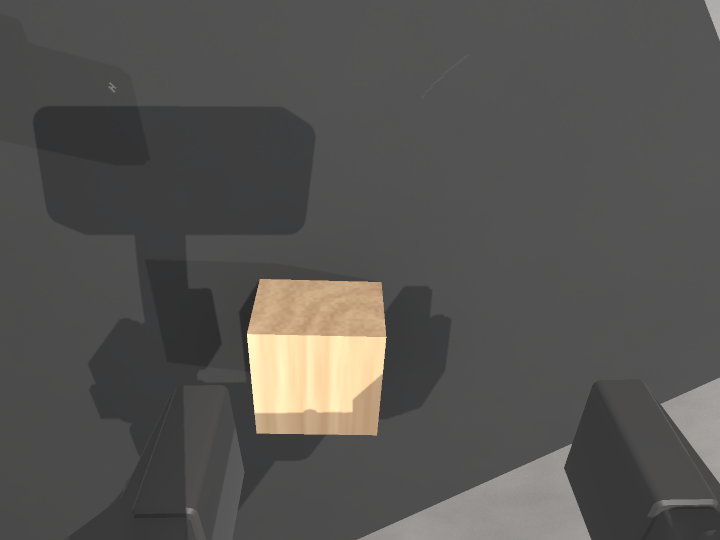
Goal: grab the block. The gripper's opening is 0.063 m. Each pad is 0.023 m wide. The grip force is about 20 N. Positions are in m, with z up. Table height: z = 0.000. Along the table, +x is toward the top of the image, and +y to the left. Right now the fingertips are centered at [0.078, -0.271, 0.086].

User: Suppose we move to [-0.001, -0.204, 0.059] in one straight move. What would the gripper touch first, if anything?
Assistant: Nothing

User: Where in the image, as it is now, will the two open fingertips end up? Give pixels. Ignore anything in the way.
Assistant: [67, 535] and [272, 531]

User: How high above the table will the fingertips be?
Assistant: 0.059 m

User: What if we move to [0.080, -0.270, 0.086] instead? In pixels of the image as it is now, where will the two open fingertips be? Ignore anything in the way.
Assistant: [233, 425] and [575, 421]

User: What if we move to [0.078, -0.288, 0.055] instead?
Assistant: [335, 324] and [604, 321]

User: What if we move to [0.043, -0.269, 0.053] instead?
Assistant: [267, 417] and [498, 414]

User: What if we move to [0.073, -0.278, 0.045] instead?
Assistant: [297, 314] and [544, 311]

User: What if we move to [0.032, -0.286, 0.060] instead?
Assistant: [330, 465] and [559, 462]

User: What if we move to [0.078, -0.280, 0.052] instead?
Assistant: [299, 315] and [564, 312]
